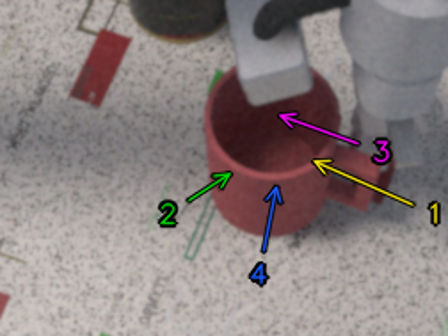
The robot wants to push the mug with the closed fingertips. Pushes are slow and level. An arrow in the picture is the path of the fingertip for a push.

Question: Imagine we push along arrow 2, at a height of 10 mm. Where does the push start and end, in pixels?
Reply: From (188, 200) to (229, 174)

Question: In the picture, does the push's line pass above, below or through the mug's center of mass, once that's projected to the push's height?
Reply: Above it

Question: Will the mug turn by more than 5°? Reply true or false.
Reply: true
